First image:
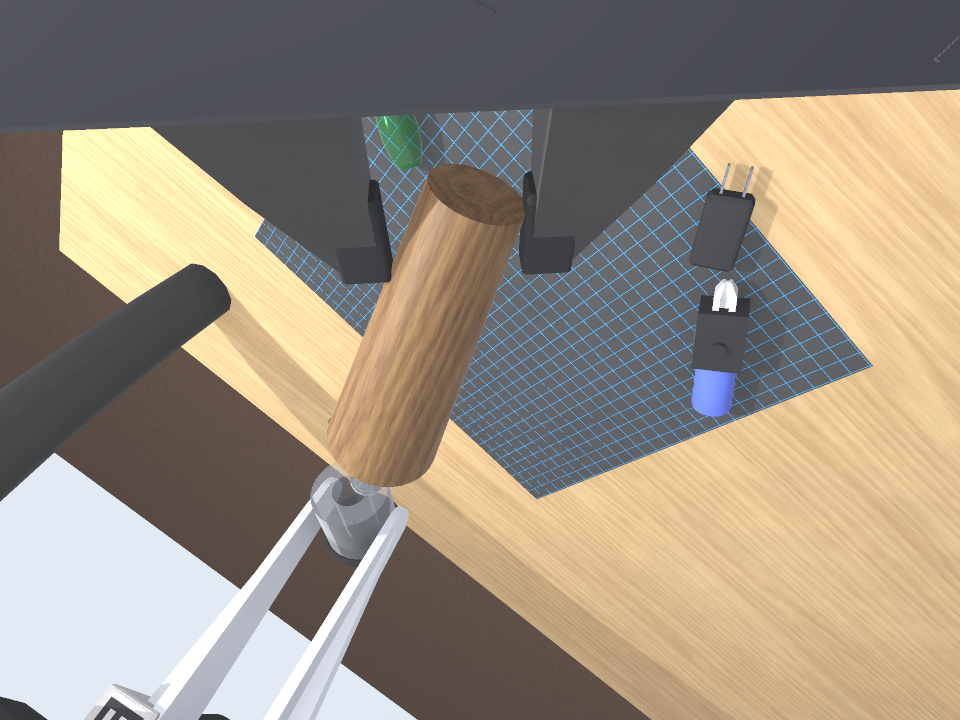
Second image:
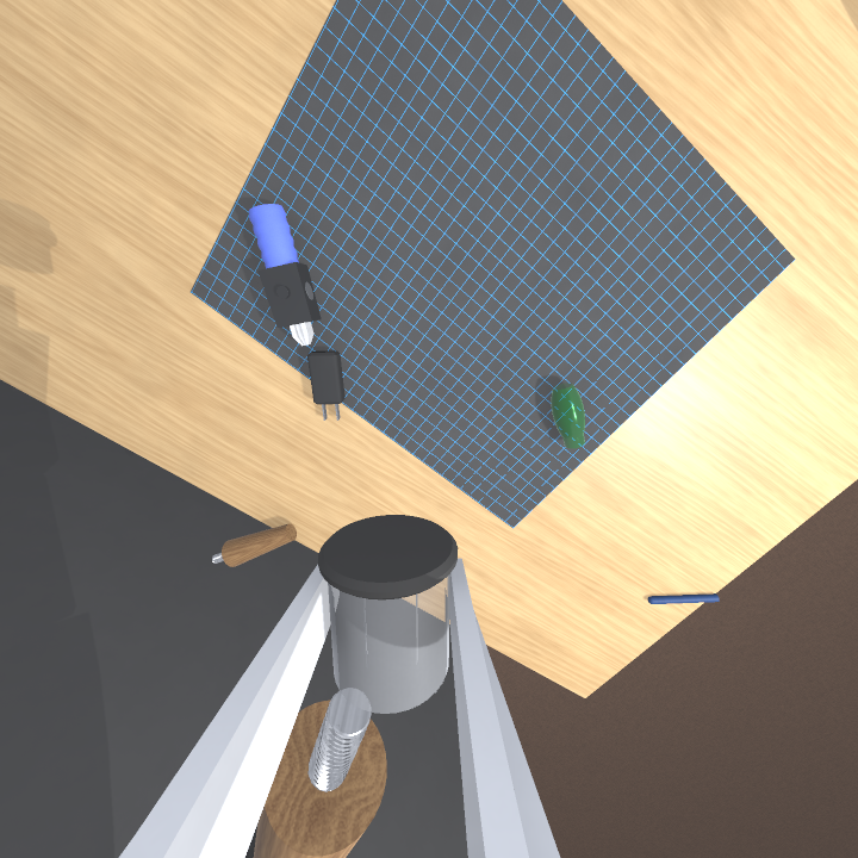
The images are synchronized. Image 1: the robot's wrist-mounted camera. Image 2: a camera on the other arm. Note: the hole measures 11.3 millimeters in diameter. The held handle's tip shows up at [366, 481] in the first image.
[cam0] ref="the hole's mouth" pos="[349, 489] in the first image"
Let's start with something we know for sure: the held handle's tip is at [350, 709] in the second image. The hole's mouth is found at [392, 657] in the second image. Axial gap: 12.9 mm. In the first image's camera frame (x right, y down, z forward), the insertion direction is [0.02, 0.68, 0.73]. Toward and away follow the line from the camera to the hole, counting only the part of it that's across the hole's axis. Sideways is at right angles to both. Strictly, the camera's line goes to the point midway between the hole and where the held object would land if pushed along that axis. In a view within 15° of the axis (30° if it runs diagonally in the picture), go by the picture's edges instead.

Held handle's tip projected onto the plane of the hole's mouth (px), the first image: [373, 503]
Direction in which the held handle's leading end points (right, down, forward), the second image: [0.31, -0.88, -0.36]
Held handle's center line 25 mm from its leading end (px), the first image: [384, 434]
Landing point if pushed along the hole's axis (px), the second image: [347, 661]
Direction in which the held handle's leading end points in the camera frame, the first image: [-0.33, 0.66, 0.67]
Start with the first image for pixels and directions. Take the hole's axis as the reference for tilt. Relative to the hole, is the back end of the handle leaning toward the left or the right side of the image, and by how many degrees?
Toward the right side, 19 degrees
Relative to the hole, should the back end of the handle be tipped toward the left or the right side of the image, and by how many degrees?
Toward the left side, 19 degrees
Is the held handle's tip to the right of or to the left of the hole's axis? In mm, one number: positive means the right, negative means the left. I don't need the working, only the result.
5.5
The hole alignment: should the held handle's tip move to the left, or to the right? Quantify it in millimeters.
5.5 mm left
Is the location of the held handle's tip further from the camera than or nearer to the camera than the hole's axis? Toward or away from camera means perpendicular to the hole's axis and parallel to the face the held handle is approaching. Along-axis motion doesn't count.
Nearer
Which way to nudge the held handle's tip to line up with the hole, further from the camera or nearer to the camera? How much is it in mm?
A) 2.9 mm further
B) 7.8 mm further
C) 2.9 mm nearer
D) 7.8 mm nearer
B
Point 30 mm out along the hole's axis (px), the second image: [395, 765]
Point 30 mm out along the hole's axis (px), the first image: [329, 435]
